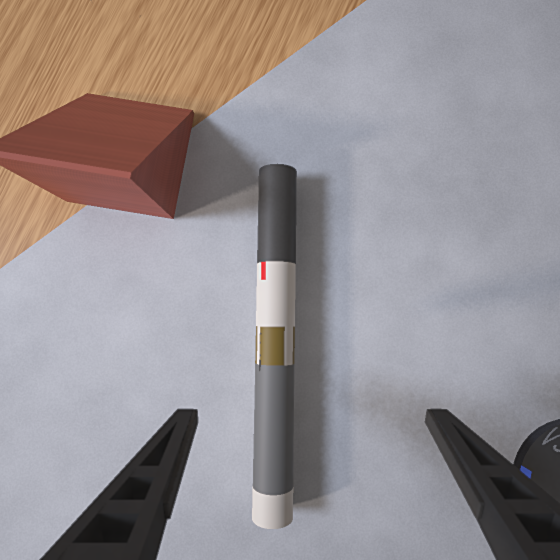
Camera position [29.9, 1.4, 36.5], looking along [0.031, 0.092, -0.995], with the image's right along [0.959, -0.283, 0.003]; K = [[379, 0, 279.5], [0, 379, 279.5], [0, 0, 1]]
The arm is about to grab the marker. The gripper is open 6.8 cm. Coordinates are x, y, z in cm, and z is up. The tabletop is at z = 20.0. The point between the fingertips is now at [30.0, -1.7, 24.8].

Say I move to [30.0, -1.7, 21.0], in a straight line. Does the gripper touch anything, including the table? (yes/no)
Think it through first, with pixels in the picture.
Path of the gripper's tip: [311, 415] to [303, 390]
Height above the table: 4.8 cm to 1.0 cm
Nothing is in the way.
Answer: no

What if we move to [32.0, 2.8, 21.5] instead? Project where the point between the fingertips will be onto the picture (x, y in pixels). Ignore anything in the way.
[320, 266]

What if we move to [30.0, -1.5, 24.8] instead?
[309, 406]

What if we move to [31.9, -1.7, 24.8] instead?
[373, 396]

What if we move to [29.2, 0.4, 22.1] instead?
[269, 346]

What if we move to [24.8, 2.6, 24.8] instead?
[107, 325]
